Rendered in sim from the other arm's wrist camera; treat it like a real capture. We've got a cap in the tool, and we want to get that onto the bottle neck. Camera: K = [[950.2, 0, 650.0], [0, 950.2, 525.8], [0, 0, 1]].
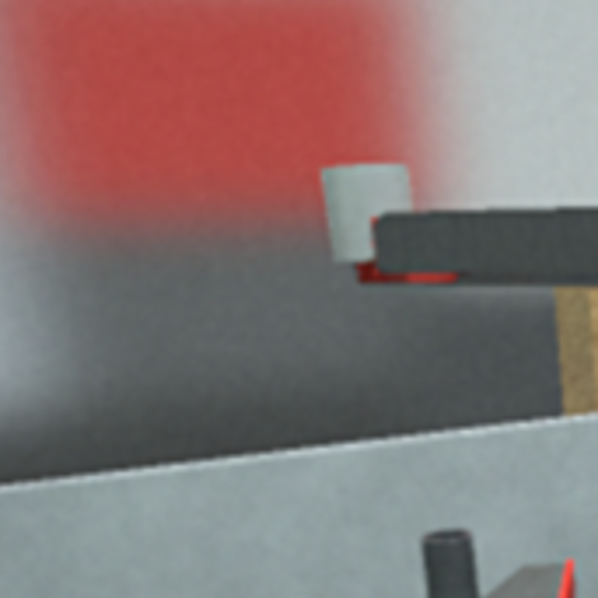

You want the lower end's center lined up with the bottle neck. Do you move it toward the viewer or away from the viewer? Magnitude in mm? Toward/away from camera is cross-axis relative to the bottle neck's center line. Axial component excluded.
Can't tell exactly from this view: probably between 12.0 mm toward and 5.0 mm away. A closer look or another angle would help.
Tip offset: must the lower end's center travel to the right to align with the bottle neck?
yes
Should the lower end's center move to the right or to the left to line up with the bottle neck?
right
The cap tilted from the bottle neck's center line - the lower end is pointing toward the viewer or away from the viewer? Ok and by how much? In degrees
3 degrees away
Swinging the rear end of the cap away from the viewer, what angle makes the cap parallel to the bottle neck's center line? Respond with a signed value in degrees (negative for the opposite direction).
3
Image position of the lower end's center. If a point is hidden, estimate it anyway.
(377, 260)
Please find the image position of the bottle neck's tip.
(446, 534)
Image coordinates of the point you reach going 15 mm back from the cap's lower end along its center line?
(367, 193)
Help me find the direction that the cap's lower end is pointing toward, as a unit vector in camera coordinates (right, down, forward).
[0.06, 0.95, 0.29]
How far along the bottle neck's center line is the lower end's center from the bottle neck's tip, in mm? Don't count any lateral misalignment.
69.0 mm
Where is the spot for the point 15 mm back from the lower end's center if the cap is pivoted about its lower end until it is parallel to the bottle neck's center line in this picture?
(369, 193)
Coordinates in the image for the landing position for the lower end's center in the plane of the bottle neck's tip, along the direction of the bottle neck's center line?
(411, 541)
